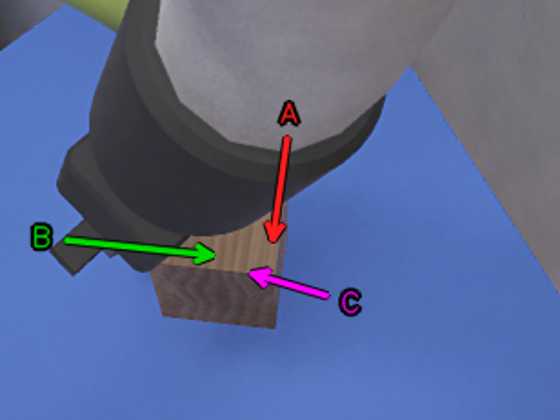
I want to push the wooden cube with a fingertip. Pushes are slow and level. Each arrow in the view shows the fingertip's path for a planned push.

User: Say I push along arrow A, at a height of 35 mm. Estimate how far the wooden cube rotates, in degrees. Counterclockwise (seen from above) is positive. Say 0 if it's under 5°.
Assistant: -39

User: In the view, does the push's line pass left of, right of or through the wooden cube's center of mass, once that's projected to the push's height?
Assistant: Right of it

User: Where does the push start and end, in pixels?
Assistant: From (287, 138) to (272, 239)
